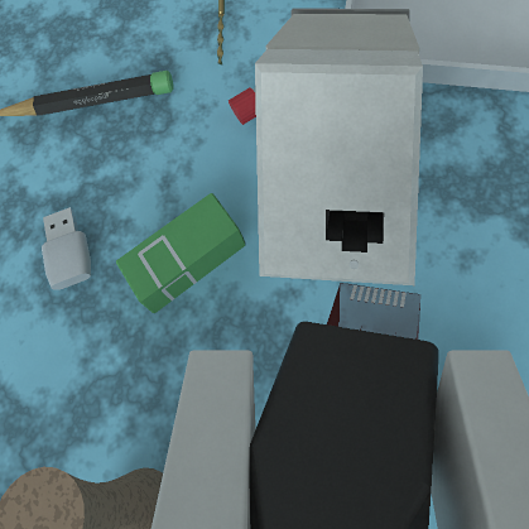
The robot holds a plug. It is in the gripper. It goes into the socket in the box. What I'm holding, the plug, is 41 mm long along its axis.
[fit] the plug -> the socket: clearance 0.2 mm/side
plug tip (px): (379, 307)
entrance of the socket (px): (354, 226)
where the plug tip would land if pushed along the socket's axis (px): (377, 198)
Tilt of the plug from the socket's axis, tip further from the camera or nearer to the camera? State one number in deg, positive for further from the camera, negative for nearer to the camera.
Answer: -2
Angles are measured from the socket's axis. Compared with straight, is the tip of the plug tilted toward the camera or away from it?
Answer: The tip is tilted 2° toward the camera.
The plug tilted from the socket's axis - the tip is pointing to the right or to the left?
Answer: right
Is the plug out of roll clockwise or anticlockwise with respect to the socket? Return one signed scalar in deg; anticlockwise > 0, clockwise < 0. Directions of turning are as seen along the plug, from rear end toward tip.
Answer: -1
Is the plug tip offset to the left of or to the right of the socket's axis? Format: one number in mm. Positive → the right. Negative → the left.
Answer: 4
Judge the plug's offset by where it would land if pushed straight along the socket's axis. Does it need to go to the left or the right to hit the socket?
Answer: left
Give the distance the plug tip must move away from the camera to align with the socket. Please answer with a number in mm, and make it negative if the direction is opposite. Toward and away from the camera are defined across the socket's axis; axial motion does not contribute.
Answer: 7
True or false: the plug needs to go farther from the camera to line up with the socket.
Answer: True
